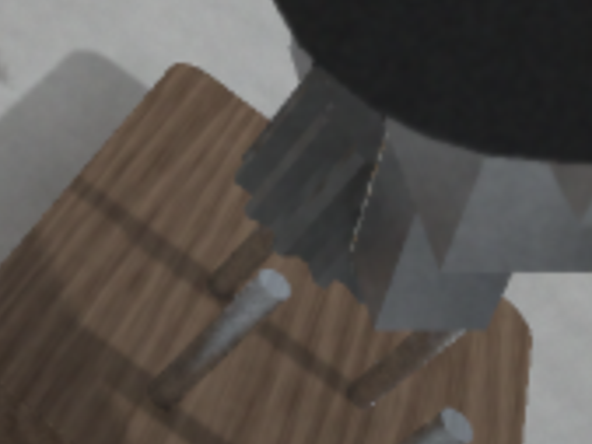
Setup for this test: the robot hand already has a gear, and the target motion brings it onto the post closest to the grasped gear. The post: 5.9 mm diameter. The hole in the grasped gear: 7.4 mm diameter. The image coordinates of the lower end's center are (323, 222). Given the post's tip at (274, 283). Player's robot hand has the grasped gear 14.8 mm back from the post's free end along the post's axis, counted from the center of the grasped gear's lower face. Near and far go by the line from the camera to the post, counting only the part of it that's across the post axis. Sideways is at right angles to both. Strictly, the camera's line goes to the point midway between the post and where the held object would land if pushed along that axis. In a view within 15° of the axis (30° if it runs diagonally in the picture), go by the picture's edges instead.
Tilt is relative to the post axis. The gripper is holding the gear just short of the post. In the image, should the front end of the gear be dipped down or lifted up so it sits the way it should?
up

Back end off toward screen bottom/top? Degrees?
Toward screen top, 3°

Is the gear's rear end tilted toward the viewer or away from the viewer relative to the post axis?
away

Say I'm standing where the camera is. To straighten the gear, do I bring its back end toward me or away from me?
Toward

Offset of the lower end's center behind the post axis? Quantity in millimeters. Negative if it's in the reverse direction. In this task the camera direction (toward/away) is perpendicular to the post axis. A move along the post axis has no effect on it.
-1
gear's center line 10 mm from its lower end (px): (364, 177)
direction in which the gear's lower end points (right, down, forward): [-0.43, 0.71, 0.56]
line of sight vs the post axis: 55 degrees
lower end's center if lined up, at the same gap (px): (332, 226)
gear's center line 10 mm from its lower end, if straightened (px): (365, 180)
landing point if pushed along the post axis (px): (265, 280)
